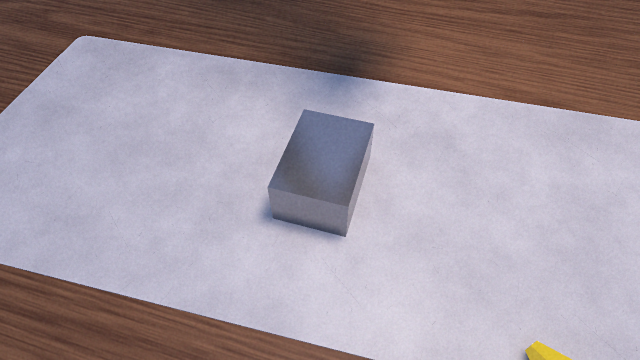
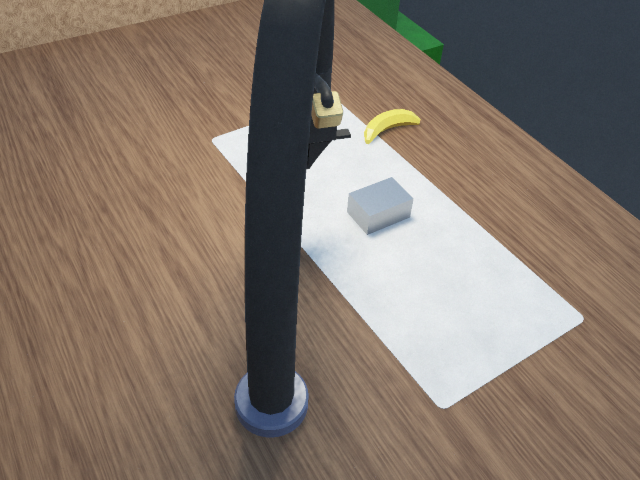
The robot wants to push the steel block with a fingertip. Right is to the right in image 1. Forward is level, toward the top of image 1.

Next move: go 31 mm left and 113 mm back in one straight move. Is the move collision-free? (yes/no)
yes
